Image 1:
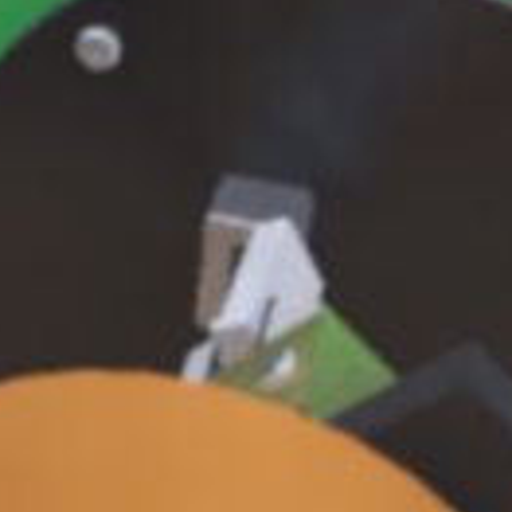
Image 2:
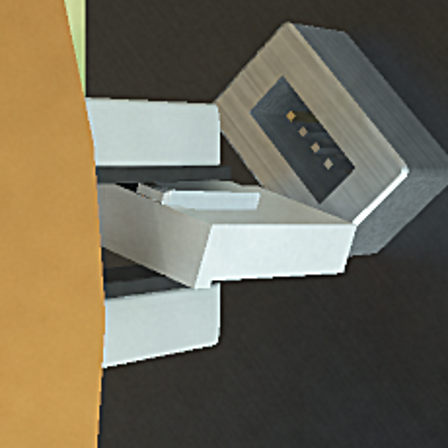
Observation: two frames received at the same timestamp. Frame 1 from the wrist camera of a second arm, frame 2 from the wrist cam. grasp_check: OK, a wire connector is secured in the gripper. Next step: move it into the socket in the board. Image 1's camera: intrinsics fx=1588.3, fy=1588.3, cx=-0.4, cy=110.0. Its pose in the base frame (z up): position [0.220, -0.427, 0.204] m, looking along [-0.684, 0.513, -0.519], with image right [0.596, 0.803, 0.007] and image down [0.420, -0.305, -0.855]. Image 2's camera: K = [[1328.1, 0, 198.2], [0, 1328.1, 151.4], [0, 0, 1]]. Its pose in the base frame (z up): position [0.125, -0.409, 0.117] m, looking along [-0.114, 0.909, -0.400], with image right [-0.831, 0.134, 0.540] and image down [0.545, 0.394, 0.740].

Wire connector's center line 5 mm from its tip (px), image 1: (282, 275)
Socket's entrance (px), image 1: (246, 281)

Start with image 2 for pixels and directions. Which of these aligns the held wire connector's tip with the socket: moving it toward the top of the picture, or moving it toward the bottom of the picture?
Up

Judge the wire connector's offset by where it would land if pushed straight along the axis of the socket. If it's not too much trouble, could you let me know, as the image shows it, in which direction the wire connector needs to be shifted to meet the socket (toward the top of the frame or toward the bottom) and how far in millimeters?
Toward the top of the frame, 8.1 mm

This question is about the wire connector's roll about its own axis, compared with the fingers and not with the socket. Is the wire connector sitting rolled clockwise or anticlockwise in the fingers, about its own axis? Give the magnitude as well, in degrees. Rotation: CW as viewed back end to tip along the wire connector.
Clockwise, 17°
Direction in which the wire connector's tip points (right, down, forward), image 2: [0.58, 0.04, 0.81]
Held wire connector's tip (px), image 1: (289, 253)

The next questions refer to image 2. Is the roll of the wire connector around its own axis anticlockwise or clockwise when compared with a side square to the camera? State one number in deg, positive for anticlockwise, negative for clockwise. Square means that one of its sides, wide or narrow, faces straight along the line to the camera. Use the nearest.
-19
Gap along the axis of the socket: 0.2 mm
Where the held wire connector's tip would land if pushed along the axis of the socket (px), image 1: (290, 252)

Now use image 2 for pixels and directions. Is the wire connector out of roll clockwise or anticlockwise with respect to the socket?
Anticlockwise
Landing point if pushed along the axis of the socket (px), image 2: (302, 228)

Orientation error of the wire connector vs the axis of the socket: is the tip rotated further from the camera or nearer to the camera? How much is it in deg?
0°
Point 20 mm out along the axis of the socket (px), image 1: (215, 374)
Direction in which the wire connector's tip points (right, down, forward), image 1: [0.34, -0.50, 0.79]

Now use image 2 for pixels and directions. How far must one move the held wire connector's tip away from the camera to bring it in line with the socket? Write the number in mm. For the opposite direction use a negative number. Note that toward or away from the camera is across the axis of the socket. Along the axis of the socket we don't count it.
0.0
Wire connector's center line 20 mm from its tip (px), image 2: (170, 229)
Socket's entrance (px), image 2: (300, 139)
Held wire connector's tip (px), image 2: (301, 228)
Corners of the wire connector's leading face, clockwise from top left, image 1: (257, 224), (287, 216), (322, 282), (291, 289)

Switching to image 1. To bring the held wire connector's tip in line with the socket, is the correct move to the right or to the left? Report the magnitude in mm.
Left, 4.3 mm
